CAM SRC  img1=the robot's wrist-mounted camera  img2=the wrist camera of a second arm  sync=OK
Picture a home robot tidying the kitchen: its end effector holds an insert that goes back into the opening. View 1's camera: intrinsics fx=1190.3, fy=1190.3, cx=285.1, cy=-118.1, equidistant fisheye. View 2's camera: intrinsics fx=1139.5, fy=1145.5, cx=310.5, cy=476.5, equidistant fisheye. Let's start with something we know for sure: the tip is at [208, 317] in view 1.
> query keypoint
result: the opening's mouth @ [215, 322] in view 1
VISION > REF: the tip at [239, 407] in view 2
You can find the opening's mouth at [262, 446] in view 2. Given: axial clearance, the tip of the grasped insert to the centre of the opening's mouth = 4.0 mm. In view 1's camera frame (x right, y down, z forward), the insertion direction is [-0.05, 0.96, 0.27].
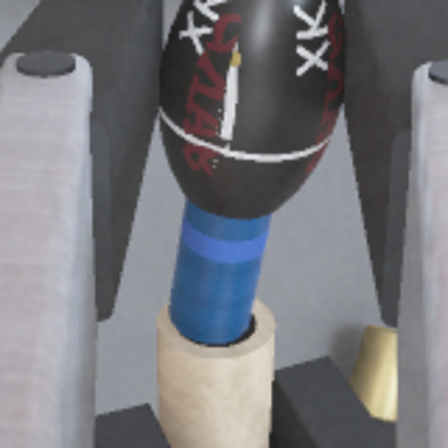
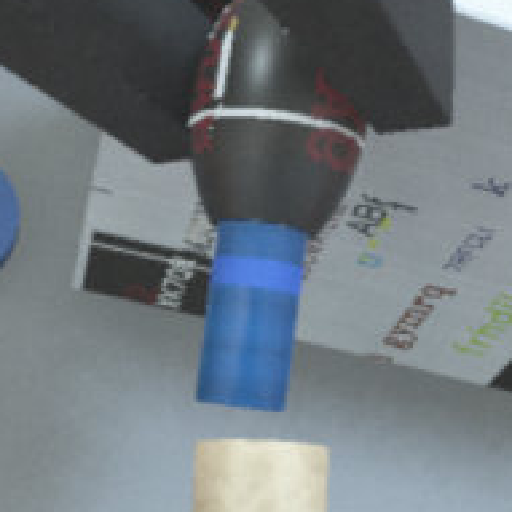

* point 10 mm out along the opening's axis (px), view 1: [217, 261]
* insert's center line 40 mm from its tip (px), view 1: [258, 44]
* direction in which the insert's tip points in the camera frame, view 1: [-0.17, 0.93, 0.32]
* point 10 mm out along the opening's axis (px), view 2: [265, 361]
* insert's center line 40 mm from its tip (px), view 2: [285, 69]
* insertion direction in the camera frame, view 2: [-0.04, 1.00, -0.05]
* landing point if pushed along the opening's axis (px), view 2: [238, 442]
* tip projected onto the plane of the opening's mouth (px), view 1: [208, 342]

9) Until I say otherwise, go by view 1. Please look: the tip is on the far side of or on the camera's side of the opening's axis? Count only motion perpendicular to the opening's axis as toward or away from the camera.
camera's side

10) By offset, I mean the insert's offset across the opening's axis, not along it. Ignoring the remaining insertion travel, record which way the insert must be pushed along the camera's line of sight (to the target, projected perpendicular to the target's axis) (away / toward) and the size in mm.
Away, 4.4 mm

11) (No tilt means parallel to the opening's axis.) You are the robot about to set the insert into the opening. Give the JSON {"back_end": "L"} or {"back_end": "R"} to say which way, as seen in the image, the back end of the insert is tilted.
{"back_end": "R"}

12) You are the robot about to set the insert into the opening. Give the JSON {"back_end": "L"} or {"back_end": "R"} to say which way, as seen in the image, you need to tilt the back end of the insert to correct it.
{"back_end": "L"}

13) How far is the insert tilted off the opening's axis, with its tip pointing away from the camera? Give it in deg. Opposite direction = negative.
3
